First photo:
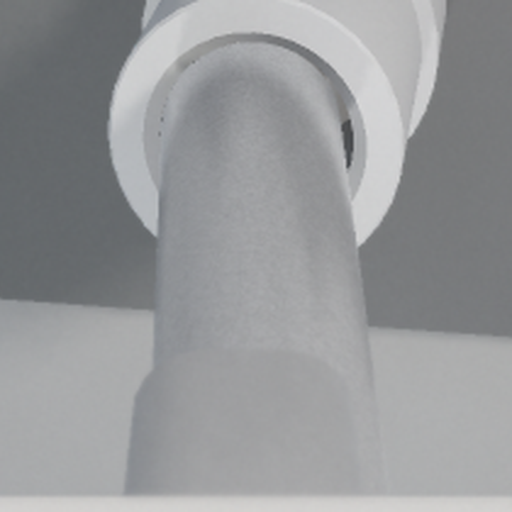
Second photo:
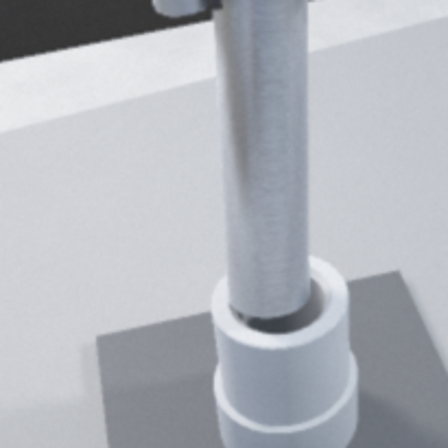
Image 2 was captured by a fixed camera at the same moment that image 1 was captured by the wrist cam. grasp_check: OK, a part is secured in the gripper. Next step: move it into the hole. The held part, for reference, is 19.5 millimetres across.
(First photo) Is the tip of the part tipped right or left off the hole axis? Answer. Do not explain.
left
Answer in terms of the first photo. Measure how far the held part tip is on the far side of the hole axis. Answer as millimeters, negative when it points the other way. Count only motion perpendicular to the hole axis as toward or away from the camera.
-2.5
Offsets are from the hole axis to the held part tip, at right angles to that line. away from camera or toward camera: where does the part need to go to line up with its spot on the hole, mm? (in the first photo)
away from camera, 2.5 mm
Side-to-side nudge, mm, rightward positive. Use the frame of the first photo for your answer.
1.0 mm
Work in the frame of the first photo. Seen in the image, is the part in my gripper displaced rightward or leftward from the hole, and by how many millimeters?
Leftward, 1.0 mm
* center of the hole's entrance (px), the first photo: (254, 146)
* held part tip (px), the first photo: (250, 130)
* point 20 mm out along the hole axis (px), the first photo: (225, 226)
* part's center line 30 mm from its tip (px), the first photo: (257, 276)
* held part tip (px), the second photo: (269, 293)
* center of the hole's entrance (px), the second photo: (280, 296)
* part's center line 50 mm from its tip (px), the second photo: (263, 104)
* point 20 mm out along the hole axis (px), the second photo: (276, 235)
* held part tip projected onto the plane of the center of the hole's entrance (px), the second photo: (269, 299)
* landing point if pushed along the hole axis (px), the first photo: (253, 123)
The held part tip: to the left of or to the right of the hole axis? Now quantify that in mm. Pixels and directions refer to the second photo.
left, 2.6 mm
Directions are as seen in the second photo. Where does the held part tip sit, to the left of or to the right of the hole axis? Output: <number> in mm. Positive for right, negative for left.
-2.6
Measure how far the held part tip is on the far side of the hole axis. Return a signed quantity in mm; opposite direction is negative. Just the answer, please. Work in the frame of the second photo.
-0.5
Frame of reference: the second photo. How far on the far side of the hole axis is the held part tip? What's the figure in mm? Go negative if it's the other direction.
-0.5
